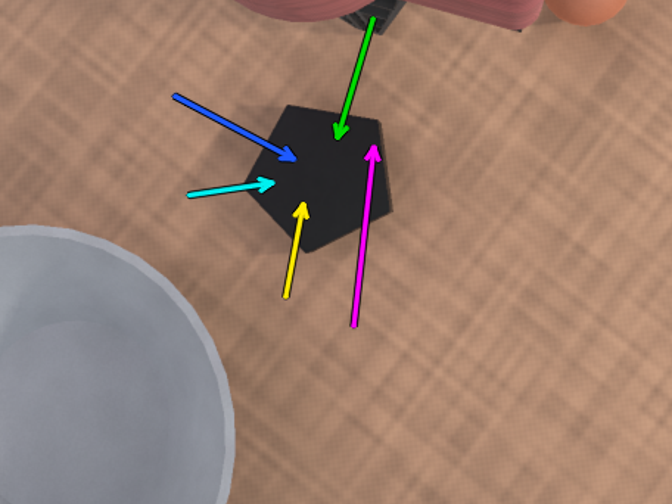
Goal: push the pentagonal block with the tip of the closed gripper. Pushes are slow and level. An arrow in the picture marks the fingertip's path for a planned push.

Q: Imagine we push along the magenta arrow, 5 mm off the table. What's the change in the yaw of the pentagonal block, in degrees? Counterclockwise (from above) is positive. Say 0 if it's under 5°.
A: 46
